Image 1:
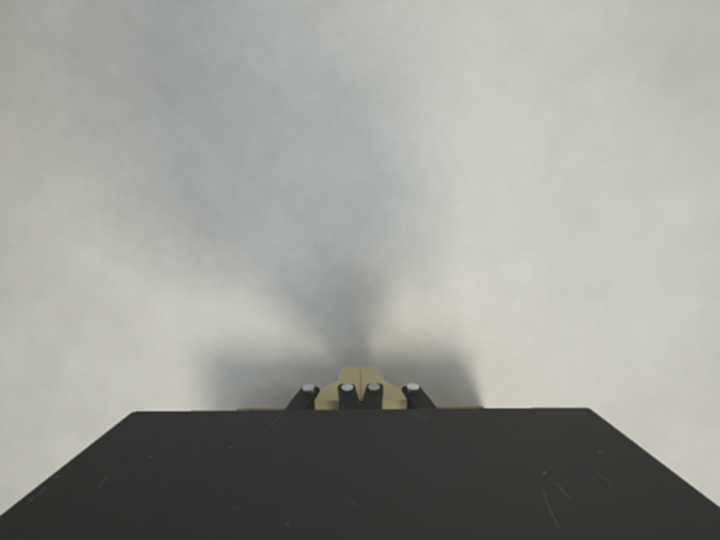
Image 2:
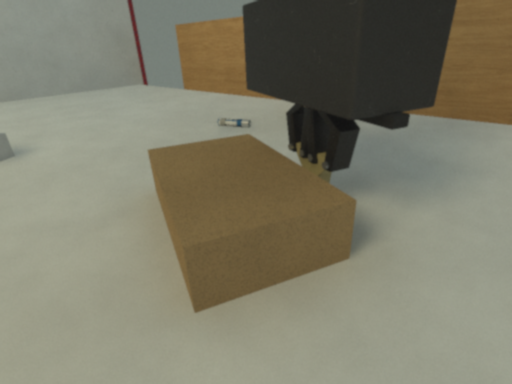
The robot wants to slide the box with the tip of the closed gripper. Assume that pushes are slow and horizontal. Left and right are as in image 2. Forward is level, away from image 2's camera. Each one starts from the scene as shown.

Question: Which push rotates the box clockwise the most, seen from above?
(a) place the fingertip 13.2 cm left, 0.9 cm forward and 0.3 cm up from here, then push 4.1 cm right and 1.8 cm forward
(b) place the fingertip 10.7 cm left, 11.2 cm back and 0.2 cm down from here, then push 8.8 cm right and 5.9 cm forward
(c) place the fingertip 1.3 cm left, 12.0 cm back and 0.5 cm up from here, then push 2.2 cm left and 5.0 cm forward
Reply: (a)

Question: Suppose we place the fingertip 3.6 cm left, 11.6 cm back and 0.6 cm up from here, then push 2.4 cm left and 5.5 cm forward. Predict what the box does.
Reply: It slides, and turns clockwise by about 10° (seen from above).

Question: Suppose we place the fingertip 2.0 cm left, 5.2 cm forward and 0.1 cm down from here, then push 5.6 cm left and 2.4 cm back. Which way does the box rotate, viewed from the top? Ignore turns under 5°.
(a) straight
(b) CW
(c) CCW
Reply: c

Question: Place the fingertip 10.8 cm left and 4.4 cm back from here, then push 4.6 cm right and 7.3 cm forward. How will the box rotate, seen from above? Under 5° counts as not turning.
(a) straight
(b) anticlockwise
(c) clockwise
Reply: c

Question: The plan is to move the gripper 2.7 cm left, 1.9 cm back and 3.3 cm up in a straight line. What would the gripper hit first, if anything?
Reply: The box

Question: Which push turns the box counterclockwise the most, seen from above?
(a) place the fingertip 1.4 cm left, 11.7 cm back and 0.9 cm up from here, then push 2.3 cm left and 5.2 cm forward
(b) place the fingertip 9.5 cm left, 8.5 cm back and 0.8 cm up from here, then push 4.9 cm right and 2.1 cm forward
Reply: (b)
